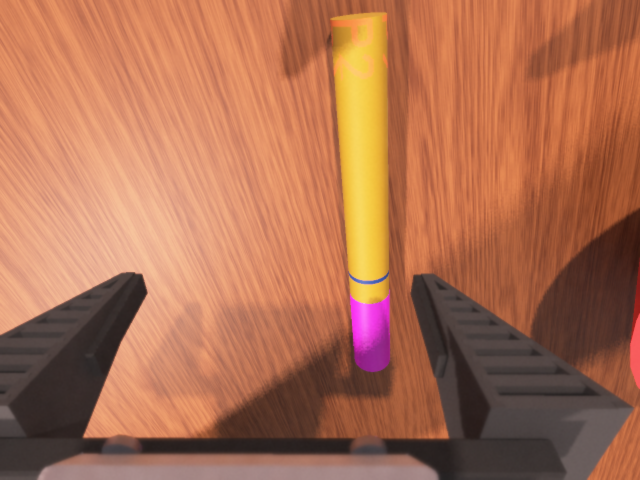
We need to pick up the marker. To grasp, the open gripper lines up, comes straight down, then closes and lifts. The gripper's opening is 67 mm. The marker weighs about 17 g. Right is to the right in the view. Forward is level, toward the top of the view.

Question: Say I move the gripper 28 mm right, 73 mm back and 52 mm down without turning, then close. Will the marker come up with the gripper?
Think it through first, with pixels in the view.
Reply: Open fingertips: (285, 337) and (433, 338)
Their height above the table: 6 mm
Way in: clear.
The fingers overlap it by 10 mm from their tips.
Width at the pads: 15 mm
Once gripped, the pads press on it head-on.
Weight: about 17 g
Center of mass: (366, 229), 59 mm horizontally from the middle of where it's gripped
The pads can hold that.
Answer: Yes.
